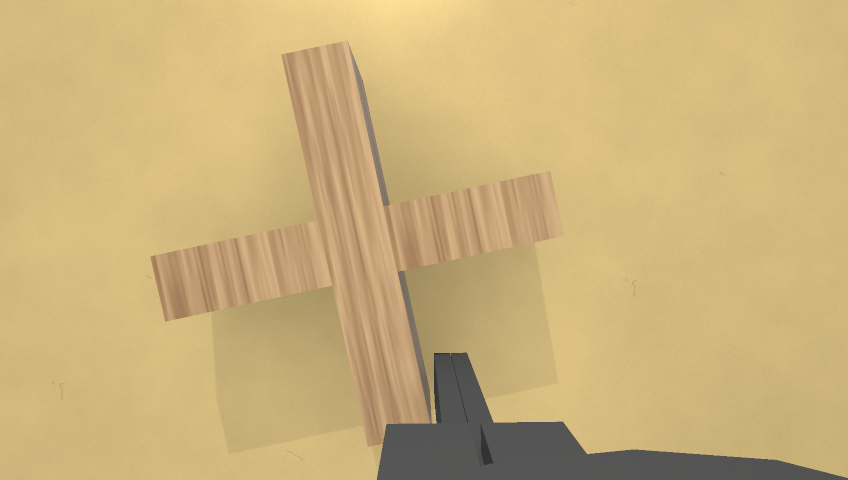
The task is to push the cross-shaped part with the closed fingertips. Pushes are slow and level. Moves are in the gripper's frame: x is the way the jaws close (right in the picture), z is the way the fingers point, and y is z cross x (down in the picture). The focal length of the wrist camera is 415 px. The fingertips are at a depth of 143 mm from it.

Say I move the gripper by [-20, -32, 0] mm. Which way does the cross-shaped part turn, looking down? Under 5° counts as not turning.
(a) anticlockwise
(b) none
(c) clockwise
c

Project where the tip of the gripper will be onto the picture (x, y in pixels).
[392, 283]
